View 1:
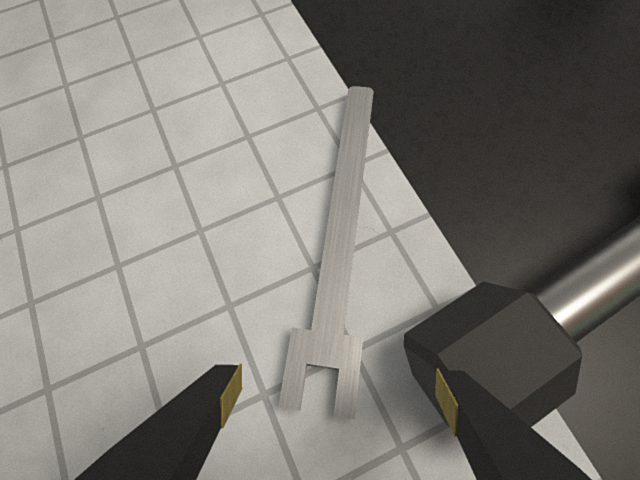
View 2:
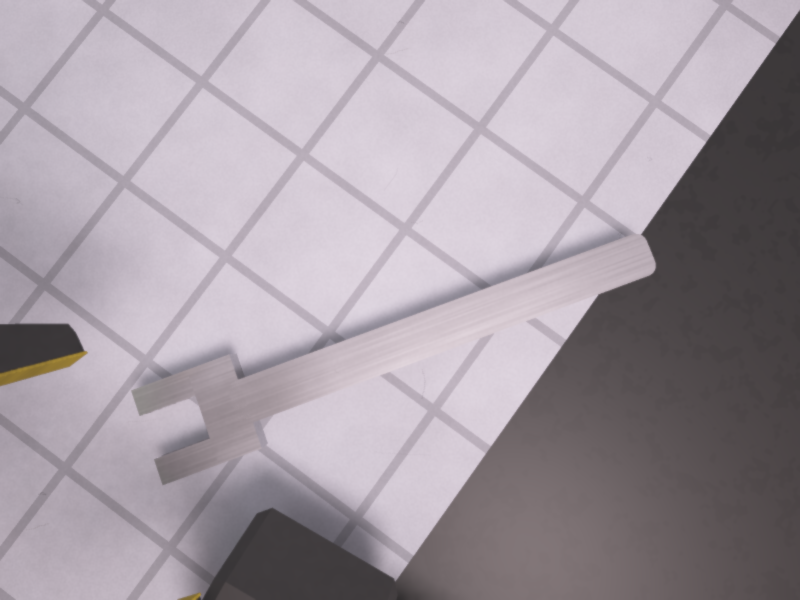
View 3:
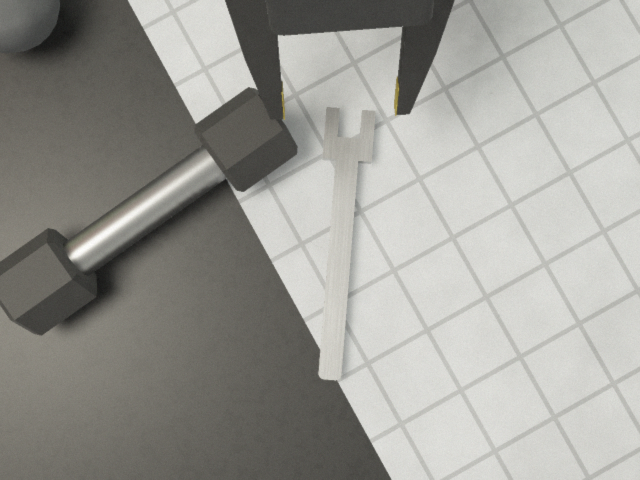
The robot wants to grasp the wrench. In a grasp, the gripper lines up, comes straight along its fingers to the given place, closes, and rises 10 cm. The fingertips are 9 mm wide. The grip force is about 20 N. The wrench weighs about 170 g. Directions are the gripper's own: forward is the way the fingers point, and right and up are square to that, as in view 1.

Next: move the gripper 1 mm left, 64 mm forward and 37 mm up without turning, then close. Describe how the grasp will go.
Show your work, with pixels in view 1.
Open fingertips: (270, 238) and (405, 239)
Their height above the table: 8 mm
Way in: clear.
The fingers overlap it by 3 mm from their tips.
Width at the pads: 13 mm
Once gripped, the pads press on it about 10° from head-on.
Weight: about 170 g
Center of mass: (340, 241)
The pads can hold that.
Answer: It's held firmly, and lifts cleanly.

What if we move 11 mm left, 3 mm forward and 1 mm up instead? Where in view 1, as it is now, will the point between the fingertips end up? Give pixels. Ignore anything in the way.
(305, 371)

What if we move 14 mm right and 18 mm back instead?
(387, 409)

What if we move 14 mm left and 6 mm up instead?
(294, 361)
